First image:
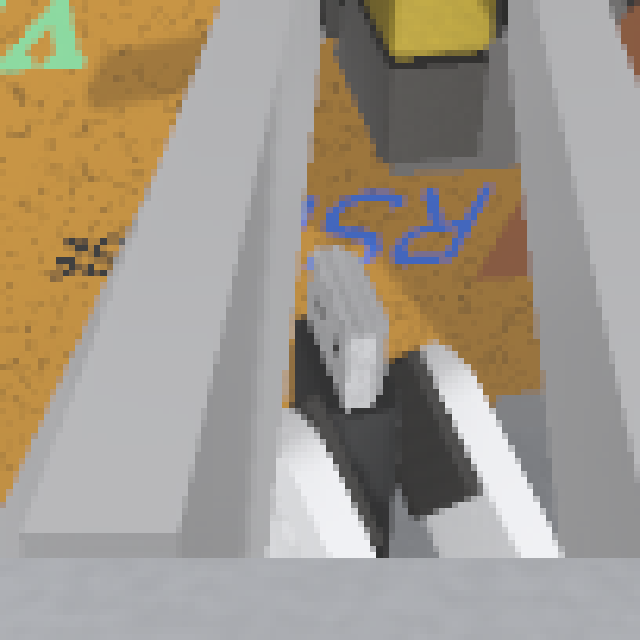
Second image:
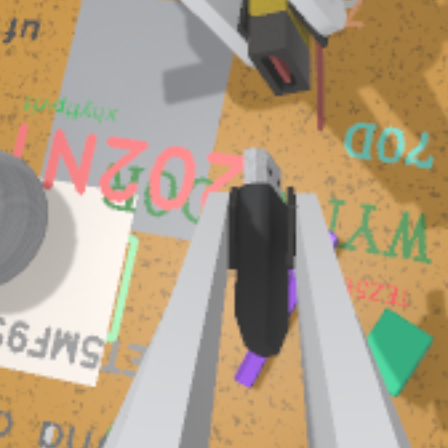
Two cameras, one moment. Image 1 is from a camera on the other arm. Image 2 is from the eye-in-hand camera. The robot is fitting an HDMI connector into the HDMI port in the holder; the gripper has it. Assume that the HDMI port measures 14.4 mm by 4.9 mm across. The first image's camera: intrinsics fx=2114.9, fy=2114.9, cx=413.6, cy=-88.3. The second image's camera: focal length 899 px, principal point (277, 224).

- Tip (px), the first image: (352, 289)
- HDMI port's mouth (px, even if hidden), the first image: (404, 100)
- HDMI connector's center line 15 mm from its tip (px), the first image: (344, 406)
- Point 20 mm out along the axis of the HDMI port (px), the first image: (391, 271)
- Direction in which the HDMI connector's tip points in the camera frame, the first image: [0.07, -0.87, -0.49]
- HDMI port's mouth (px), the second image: (280, 73)
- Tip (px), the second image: (264, 161)
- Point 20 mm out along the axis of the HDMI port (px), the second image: (280, 150)
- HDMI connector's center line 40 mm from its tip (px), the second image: (262, 335)
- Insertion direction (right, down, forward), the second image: [0.01, -0.92, 0.39]
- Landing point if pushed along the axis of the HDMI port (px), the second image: (266, 76)
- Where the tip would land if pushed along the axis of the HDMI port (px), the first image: (364, 102)

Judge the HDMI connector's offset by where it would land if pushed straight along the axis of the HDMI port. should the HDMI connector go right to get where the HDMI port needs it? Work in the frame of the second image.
yes

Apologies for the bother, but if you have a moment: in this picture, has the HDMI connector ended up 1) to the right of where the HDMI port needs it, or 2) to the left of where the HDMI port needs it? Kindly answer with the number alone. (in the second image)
2

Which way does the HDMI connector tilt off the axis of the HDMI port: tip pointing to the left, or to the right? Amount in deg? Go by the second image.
0°

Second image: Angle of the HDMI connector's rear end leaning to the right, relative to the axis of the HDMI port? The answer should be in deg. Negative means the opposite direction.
0

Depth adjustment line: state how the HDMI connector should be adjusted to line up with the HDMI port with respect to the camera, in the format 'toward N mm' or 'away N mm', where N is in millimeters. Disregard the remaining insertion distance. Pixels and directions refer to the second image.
toward 1.6 mm

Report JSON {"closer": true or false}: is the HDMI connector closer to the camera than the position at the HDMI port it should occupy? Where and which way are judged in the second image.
{"closer": false}
